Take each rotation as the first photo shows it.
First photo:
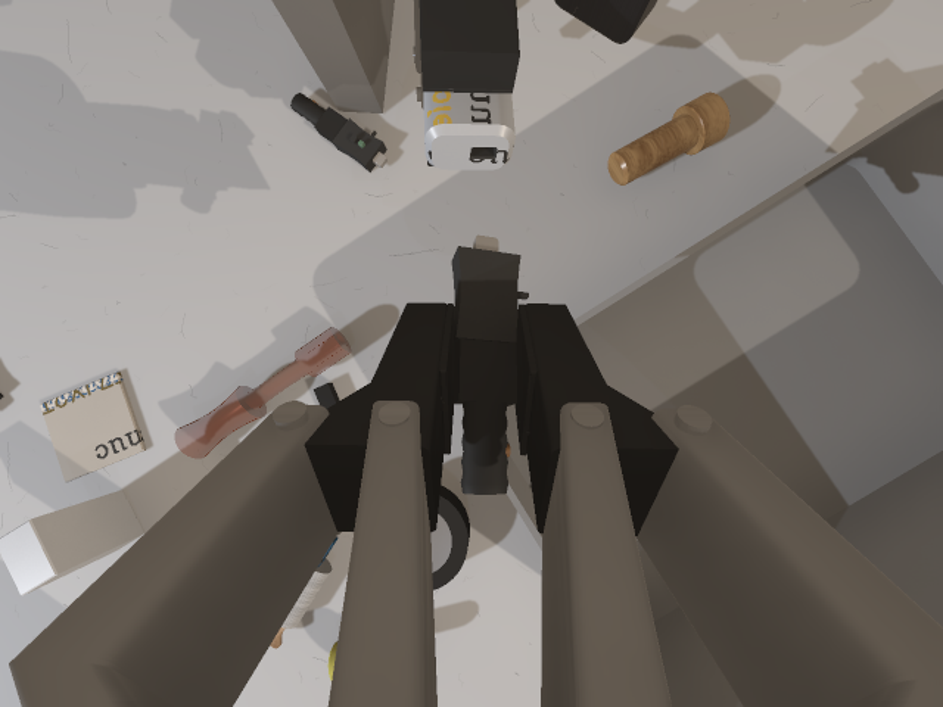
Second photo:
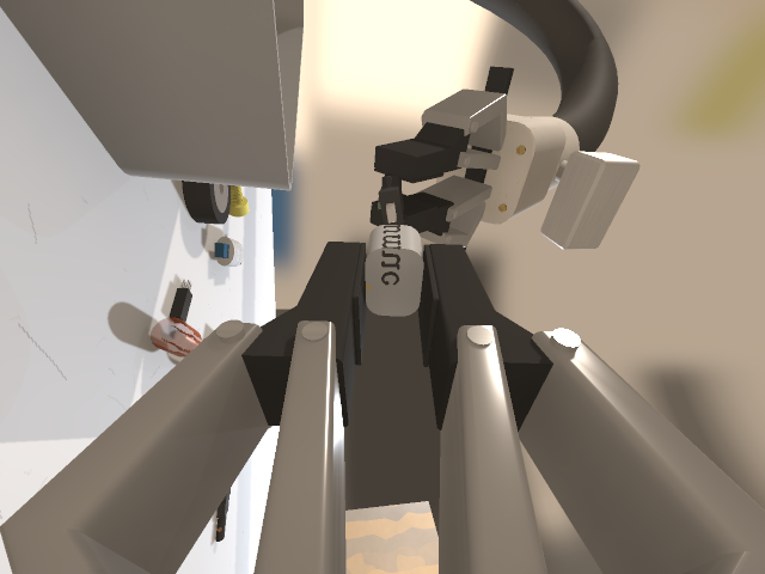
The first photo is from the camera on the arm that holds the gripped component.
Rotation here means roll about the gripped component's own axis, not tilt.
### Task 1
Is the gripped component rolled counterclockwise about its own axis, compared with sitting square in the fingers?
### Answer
No
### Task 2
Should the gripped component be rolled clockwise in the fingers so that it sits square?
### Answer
No
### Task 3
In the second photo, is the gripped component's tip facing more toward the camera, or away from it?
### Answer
Toward
